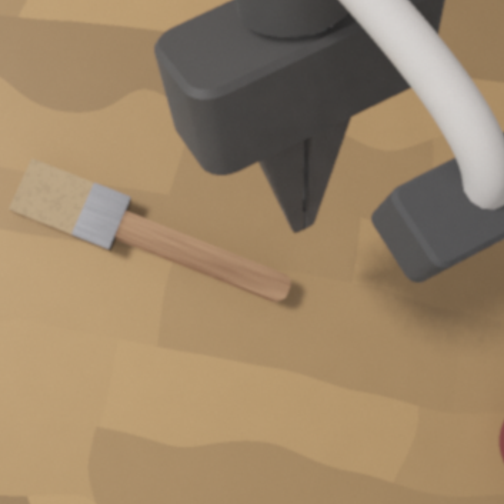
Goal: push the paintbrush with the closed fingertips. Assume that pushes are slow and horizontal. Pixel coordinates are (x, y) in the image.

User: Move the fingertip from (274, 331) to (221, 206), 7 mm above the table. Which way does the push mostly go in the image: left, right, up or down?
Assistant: up

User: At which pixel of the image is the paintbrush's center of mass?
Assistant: (130, 229)

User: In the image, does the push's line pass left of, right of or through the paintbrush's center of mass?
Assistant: Right of it

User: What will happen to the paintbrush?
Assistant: It slides, and turns counterclockwise by about 30° (seen from above).
